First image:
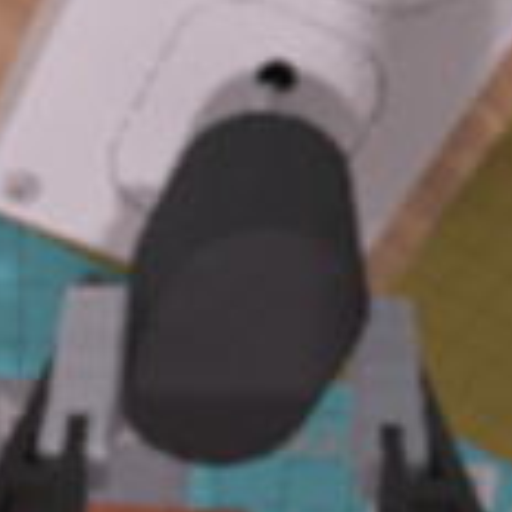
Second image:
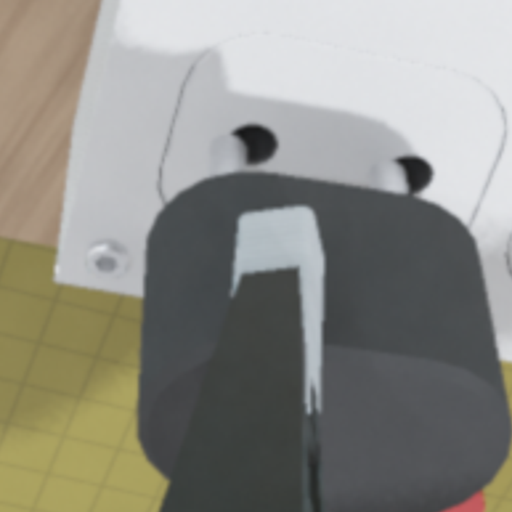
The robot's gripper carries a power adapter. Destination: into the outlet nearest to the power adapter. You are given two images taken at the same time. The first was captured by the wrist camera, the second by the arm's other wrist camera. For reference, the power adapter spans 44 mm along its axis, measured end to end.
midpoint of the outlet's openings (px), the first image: [245, 130]
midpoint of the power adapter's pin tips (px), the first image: [237, 149]
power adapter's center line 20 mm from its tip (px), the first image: [239, 234]
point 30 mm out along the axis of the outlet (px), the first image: [248, 262]
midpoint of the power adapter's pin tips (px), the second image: [306, 160]
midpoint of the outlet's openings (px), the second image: [331, 160]
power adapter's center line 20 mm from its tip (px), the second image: [314, 273]
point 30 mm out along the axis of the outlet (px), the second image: [346, 336]
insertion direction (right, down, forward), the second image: [-0.04, -0.60, 0.80]
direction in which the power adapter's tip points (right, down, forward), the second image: [-0.04, -0.60, 0.80]
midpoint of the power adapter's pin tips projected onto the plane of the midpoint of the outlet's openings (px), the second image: [306, 156]
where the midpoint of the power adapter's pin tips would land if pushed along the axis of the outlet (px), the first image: [237, 147]
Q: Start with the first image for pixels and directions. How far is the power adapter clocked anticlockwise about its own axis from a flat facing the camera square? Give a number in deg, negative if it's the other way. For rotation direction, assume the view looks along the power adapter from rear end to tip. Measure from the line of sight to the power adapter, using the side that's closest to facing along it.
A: -26.1
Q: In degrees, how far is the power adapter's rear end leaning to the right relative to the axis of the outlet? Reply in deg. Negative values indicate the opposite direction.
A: +0.3
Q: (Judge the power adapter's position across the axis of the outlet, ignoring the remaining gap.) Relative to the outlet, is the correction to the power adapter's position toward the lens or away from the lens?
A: Toward the lens
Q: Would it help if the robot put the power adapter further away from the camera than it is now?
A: No
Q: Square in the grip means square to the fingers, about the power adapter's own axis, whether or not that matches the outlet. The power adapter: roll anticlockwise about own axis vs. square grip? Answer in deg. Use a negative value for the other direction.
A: -23.4
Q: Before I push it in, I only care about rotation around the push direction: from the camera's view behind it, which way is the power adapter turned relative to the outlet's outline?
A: Counterclockwise
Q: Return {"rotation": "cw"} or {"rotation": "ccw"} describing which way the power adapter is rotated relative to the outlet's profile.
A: {"rotation": "ccw"}
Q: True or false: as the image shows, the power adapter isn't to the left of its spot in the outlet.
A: False
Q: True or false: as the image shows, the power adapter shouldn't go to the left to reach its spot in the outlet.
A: True
